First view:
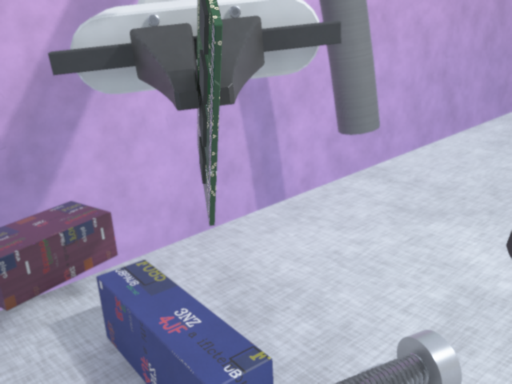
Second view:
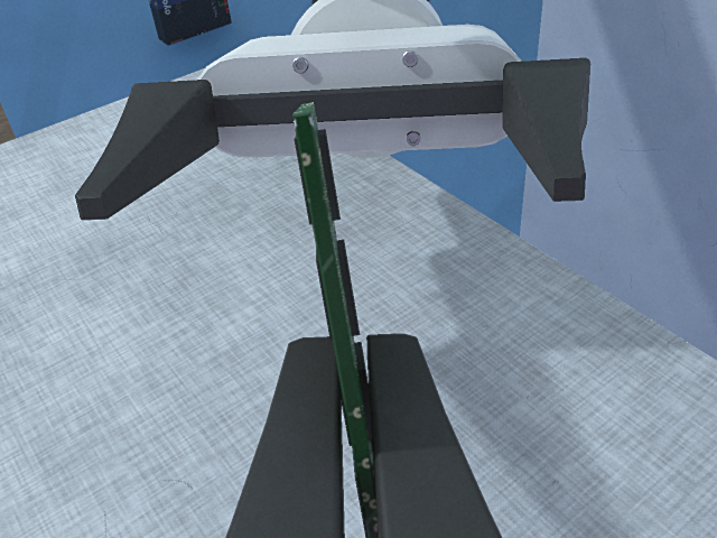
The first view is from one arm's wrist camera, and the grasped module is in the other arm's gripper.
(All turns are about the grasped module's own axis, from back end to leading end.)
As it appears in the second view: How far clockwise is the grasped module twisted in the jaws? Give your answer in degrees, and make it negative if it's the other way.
-7

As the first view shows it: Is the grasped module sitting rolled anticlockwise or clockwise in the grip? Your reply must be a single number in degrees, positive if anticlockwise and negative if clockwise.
-7

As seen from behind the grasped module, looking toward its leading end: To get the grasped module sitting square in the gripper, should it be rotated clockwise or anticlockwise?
clockwise

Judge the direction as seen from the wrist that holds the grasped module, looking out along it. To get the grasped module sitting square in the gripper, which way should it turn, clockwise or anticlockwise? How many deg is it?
clockwise, 7°
